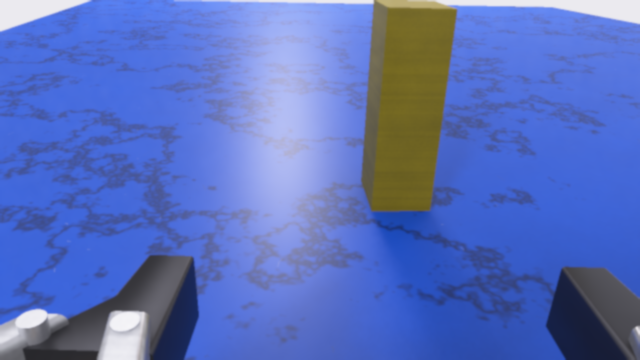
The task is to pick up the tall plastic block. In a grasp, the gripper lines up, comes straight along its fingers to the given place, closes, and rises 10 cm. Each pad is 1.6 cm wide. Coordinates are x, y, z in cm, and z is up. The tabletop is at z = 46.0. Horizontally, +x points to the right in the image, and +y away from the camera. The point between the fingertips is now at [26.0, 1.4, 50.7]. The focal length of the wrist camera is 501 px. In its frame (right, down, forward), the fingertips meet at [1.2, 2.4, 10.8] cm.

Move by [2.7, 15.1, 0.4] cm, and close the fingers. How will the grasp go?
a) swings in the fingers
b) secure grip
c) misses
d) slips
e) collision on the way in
b

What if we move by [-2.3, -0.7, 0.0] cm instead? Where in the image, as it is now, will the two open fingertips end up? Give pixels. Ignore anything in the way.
[75, 307] and [456, 318]
